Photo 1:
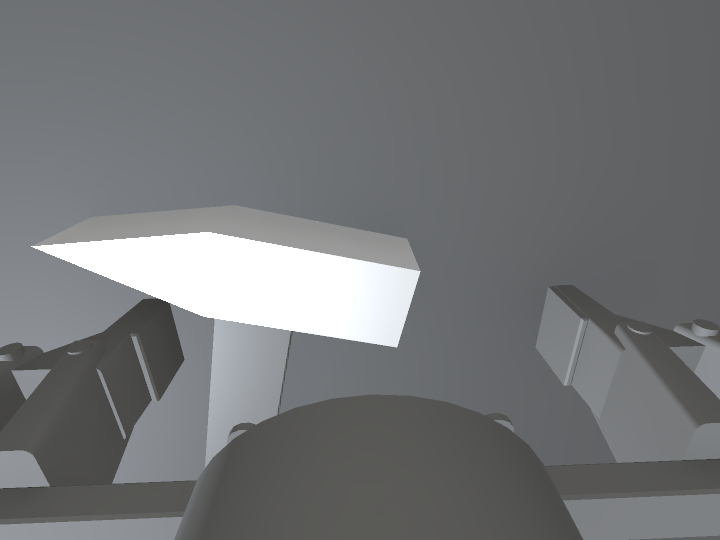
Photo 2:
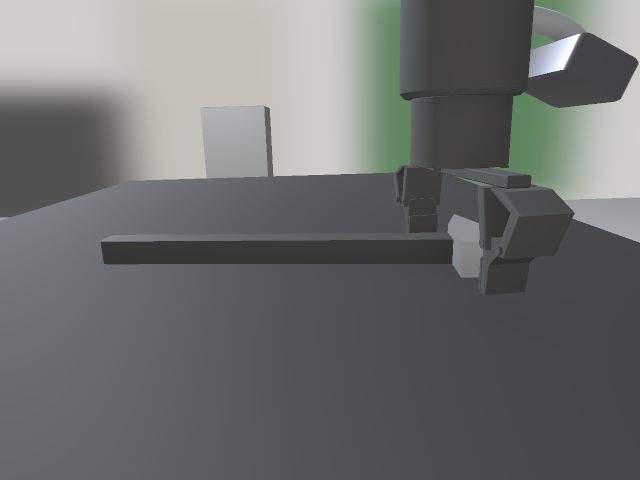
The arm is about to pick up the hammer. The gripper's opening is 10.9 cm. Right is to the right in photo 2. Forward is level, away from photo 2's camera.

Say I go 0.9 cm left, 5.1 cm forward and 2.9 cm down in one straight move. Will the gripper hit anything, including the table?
Yes.
